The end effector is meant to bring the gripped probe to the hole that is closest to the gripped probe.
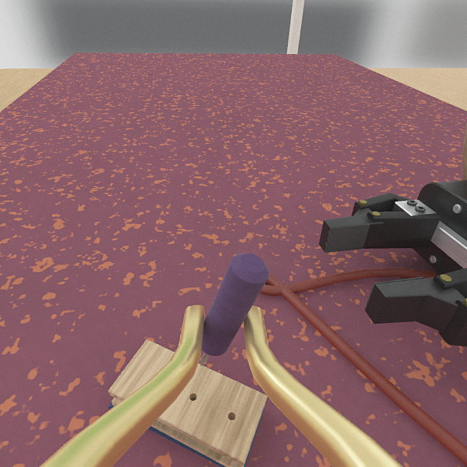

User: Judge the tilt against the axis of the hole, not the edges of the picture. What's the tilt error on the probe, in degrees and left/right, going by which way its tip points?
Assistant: 13° left
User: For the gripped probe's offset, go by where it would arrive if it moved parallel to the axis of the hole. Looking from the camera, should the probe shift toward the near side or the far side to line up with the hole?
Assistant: Far side
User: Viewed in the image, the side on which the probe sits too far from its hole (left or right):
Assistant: Right
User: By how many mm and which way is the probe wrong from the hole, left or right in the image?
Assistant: 2.4 mm right
